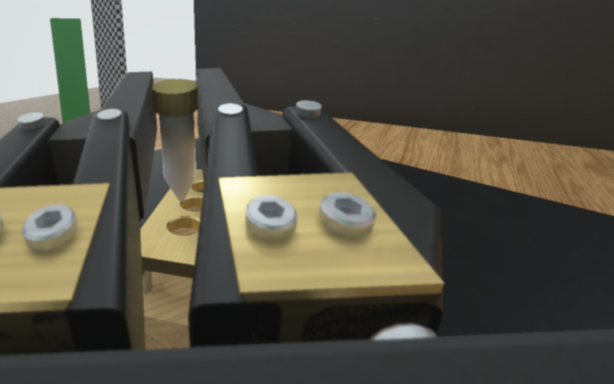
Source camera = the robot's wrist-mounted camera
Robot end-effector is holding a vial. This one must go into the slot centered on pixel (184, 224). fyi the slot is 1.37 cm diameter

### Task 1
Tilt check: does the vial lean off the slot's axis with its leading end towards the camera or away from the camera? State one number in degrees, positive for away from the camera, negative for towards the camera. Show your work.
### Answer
If it were straight, the vial would be seen about 62° from end-on
It's seen about 51° from end-on
Its back end leans 62 - 51 = 11° towards the camera, so its leading end points away from the camera
Answer: 11
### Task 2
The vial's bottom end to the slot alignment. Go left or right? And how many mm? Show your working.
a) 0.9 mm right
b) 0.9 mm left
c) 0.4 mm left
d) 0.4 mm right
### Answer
Leading end at (181, 198), slot at (184, 224)
Gap along the axis ≈ 20.4 mm
Pushed straight in, it lands at (183, 250)
Its miss has a component of 2.2 px left
Scale that way ≈ 2.58 px/mm
Offset = 2.2 / 2.58 = 0.9 mm
Answer: a
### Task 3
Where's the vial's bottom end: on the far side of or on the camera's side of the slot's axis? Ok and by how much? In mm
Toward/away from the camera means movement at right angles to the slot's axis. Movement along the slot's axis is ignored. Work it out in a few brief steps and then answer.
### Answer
Leading end at (181, 198), slot at (184, 224)
Gap along the axis ≈ 20.4 mm
Pushed straight in, it lands at (183, 250)
Its miss has a component of 24.9 px towards the camera
Scale that way ≈ 1.53 px/mm
Offset = 24.9 / 1.53 = 16.3 mm
Answer: 16.3 mm to the camera's side
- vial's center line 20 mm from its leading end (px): (178, 149)
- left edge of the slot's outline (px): (168, 225)
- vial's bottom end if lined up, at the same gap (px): (182, 178)
